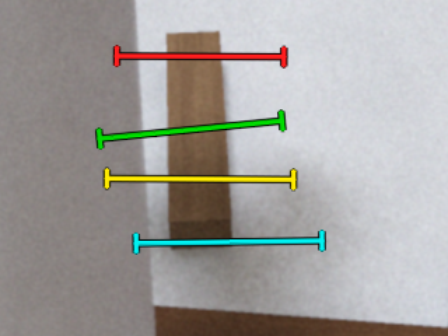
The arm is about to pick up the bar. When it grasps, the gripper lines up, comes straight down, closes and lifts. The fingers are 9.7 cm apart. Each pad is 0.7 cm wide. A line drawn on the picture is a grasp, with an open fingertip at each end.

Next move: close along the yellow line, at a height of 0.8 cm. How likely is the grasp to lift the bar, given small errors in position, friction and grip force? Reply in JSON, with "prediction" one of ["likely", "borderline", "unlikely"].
{"prediction": "likely"}
